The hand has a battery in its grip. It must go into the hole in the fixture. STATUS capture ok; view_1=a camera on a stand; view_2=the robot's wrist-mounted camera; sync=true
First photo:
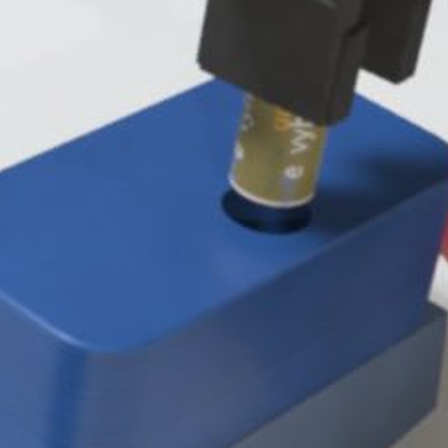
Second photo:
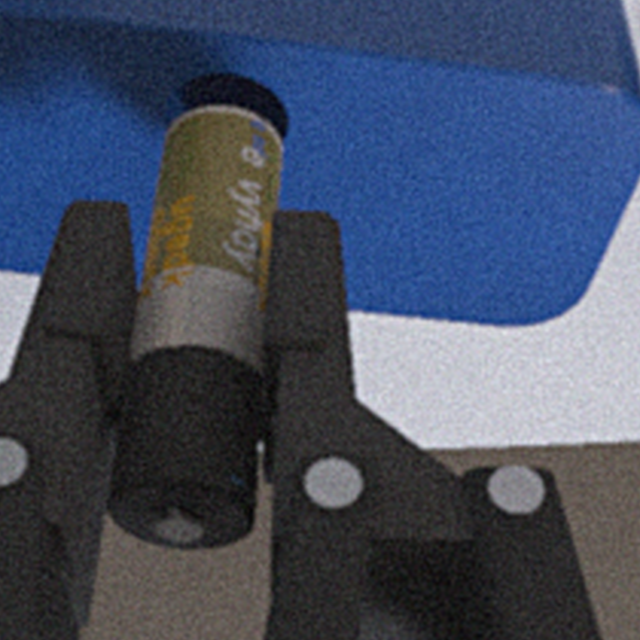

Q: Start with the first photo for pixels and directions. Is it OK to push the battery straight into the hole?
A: Yes. It's lined up and straight, so slide it straight in.

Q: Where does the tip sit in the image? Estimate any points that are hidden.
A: (271, 184)

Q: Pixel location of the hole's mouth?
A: (266, 208)

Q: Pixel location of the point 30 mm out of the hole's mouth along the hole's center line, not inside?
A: (298, 53)

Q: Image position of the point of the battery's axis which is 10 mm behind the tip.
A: (282, 133)

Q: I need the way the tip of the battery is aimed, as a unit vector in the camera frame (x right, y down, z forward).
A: [-0.11, 0.86, 0.49]

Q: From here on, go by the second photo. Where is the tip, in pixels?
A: (223, 148)

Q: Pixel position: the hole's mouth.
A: (226, 120)

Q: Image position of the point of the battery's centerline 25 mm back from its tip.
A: (203, 312)

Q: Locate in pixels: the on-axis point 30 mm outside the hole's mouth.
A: (203, 313)

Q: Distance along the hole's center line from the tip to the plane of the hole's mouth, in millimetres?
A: 4.9 mm

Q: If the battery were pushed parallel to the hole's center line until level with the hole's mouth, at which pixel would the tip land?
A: (226, 120)

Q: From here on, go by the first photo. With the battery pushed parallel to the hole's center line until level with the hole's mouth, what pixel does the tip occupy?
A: (266, 208)

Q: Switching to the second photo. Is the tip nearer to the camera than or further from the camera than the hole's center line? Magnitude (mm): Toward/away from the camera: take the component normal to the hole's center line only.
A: 0.0 mm
